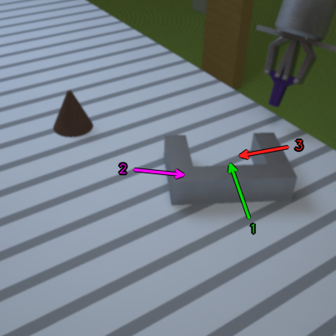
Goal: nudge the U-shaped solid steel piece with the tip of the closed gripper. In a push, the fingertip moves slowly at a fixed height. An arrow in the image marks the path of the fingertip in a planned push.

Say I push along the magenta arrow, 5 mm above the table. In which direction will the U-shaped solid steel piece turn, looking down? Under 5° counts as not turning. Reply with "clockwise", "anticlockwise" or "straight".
straight
